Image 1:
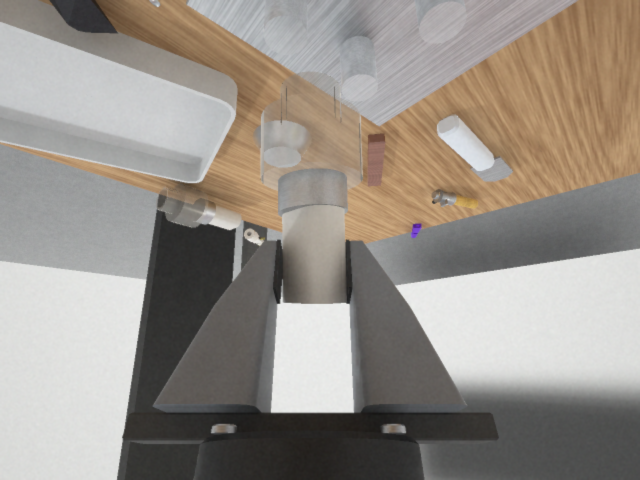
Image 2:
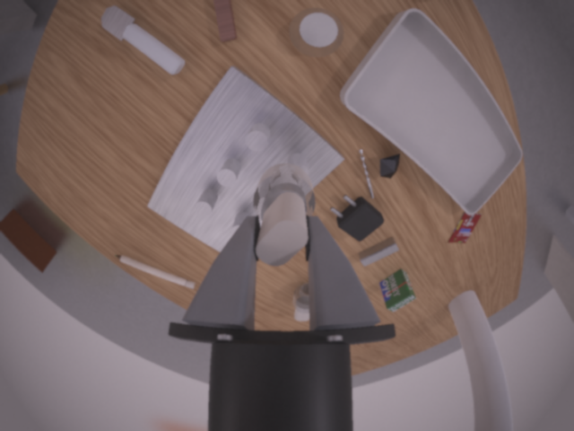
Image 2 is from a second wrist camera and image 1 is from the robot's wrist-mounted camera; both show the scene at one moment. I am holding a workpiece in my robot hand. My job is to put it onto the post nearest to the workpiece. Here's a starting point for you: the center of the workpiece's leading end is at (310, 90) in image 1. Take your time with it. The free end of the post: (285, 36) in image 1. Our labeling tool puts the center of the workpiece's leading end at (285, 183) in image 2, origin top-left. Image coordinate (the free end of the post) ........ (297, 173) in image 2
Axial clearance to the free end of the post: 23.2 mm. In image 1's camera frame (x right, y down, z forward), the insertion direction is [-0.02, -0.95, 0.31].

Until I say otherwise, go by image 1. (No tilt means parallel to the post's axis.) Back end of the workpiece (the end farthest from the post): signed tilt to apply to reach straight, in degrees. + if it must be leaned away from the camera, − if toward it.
-10°
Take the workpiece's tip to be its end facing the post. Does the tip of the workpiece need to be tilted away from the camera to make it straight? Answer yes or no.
yes
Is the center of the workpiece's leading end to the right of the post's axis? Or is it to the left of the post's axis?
right
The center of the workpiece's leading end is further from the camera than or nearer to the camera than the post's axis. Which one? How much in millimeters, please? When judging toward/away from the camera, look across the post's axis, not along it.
2.6 mm further
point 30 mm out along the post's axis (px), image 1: (284, 99)
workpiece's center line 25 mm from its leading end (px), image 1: (311, 153)
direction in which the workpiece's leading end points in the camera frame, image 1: [-0.02, -0.99, 0.14]
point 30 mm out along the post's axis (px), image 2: (298, 192)
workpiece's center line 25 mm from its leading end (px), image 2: (284, 196)
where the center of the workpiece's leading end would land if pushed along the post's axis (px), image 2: (286, 169)
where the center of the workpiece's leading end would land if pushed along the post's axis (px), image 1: (310, 43)
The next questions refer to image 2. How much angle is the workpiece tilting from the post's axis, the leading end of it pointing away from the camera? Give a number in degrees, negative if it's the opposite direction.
10
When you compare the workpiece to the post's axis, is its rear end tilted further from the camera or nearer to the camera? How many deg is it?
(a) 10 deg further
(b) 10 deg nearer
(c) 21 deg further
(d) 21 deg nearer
b
